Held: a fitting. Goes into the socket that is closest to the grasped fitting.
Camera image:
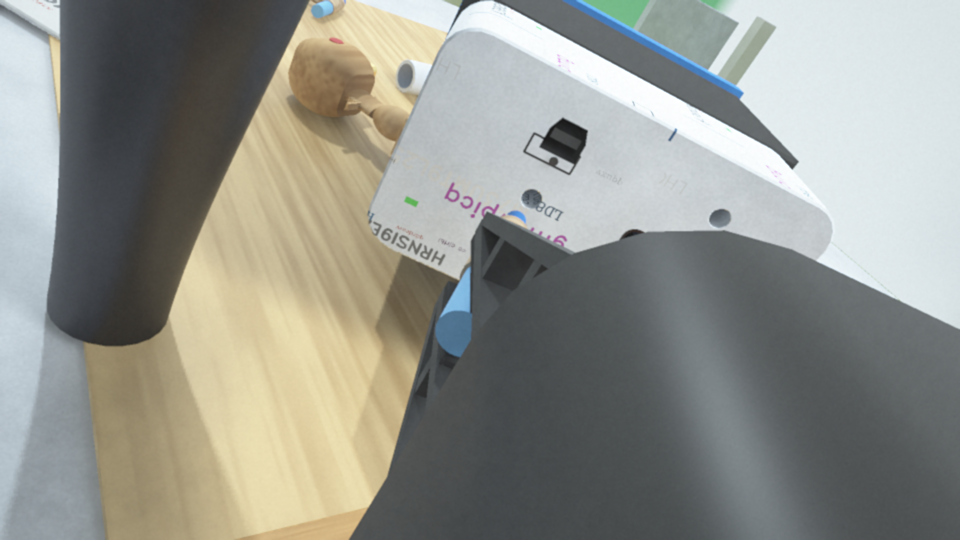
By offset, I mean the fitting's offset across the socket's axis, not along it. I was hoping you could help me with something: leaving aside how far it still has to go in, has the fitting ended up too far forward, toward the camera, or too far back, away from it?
forward
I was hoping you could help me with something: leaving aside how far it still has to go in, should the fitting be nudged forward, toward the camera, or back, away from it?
back
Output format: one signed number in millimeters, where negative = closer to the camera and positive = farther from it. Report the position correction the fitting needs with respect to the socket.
1.3
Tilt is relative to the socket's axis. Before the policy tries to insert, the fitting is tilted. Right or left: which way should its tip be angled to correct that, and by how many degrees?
Left, 8 degrees
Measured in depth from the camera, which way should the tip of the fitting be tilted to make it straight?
Toward the camera
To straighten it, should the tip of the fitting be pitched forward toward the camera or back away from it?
The tip should be pitched forward toward the camera.
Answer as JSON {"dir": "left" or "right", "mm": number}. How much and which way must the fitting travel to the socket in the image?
{"dir": "right", "mm": 3.0}
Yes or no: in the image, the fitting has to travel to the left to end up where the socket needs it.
No
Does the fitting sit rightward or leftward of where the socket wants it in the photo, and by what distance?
Leftward, 3.0 mm
